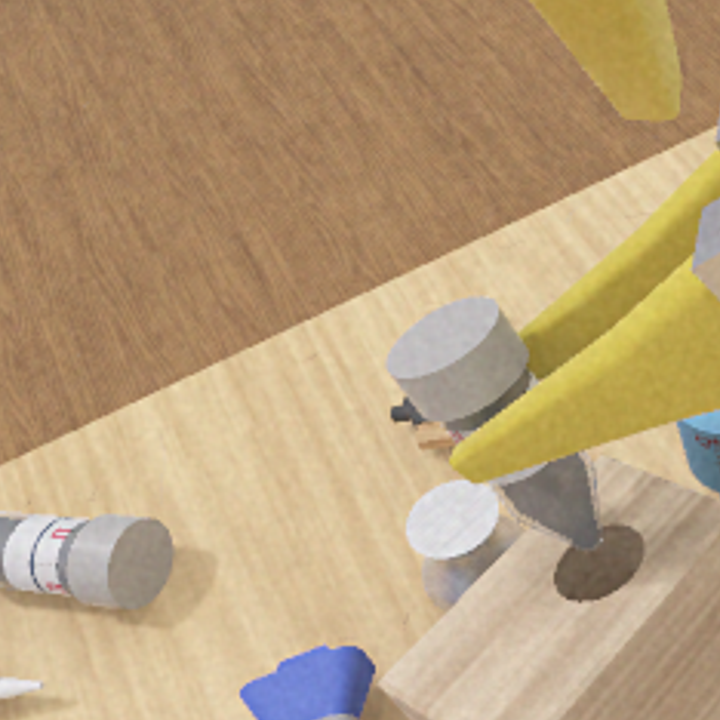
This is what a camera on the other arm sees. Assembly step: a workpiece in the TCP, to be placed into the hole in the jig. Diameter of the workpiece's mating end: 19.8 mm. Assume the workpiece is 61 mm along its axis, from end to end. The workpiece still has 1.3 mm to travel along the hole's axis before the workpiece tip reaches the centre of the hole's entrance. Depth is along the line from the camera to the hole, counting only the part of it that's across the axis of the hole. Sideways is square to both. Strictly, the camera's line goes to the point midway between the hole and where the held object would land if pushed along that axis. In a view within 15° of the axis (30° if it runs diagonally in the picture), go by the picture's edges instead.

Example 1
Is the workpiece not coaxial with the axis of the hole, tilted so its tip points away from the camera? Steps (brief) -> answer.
If it were straight, the workpiece would be seen about 49° from end-on
It's seen about 53° from end-on
Its rear end leans 53 - 49 = 4° away from the camera, so its tip points towards the camera
=> no

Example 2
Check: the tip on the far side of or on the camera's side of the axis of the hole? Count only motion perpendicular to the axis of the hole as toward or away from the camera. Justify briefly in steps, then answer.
Tip at (592, 543), hole at (599, 562)
Gap along the axis ≈ 1.3 mm
Pushed straight in, it lands at (594, 547)
Its miss has a component of 15.4 px away from the camera
Scale that way ≈ 3.0 px/mm
Offset = 15.4 / 3.0 = 5.1 mm
=> far side

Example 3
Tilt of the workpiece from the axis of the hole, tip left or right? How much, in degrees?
right, 2°
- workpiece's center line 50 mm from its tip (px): (472, 378)
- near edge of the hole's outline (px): (617, 590)
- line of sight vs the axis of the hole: 48°
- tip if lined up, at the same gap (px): (596, 558)
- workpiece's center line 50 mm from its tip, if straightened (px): (485, 380)
